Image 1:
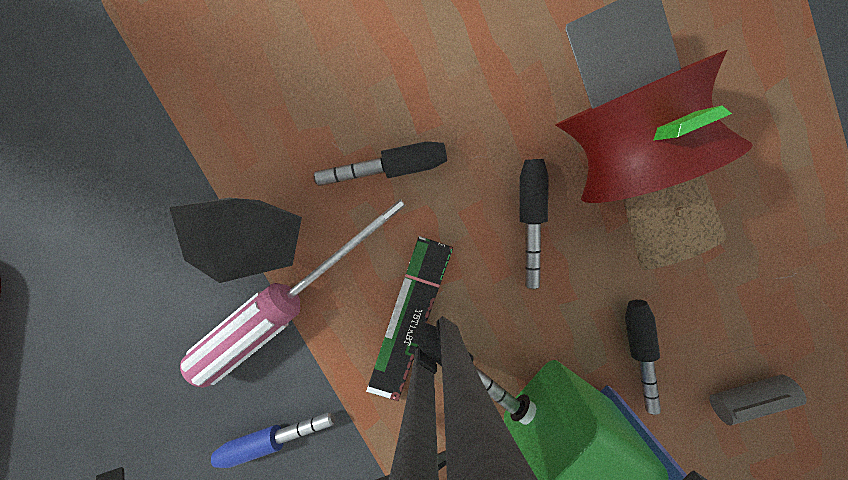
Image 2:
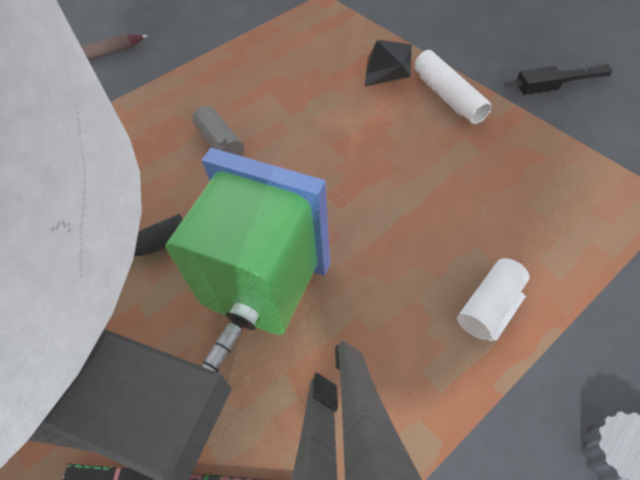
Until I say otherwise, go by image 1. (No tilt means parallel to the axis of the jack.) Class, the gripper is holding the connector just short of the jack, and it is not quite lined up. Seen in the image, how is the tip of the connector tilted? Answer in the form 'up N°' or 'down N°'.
down 4°

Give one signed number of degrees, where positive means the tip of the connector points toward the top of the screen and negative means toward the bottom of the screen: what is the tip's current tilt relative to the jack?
-4

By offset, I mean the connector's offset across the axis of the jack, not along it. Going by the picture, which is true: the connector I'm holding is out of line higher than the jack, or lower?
lower

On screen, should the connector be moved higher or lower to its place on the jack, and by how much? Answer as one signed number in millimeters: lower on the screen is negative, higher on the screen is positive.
+1 mm

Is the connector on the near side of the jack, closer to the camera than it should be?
Yes

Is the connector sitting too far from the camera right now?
No
